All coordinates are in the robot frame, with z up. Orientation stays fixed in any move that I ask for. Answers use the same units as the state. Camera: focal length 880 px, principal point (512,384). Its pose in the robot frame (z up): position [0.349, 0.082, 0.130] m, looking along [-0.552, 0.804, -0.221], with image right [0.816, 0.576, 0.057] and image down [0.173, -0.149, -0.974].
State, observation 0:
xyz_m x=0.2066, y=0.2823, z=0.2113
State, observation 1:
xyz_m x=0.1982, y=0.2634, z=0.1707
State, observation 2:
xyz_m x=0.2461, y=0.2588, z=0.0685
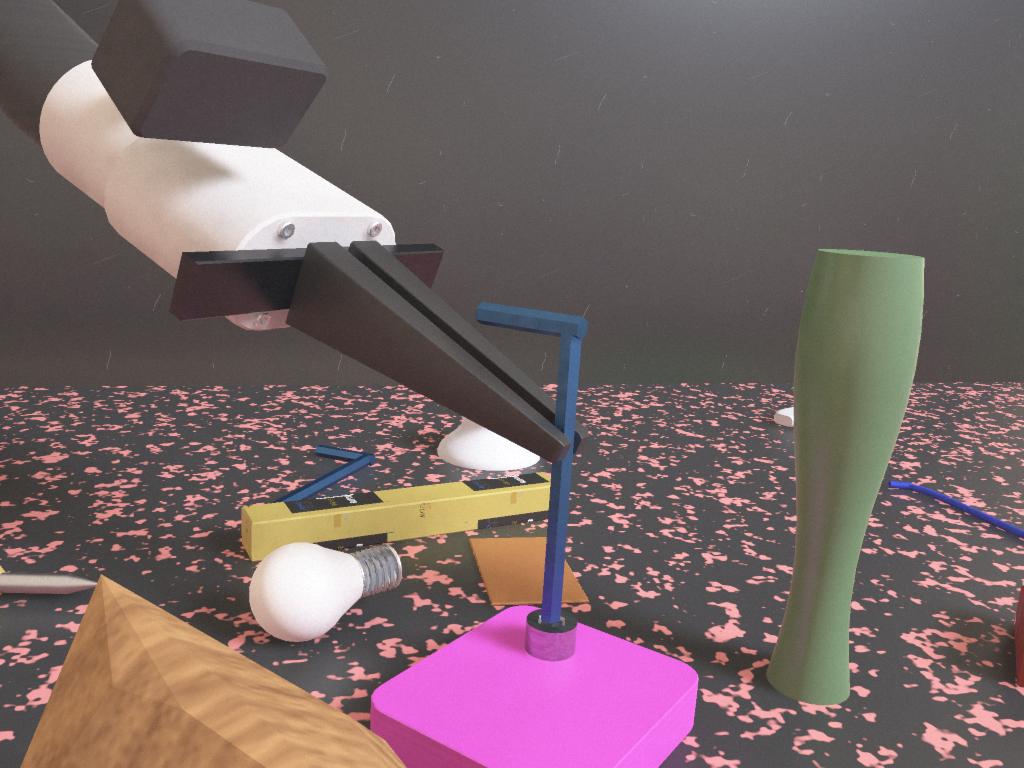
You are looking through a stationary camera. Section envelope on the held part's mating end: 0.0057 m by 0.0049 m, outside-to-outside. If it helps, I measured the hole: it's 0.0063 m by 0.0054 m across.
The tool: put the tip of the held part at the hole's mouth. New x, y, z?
x=0.2454, y=0.2606, z=0.0672
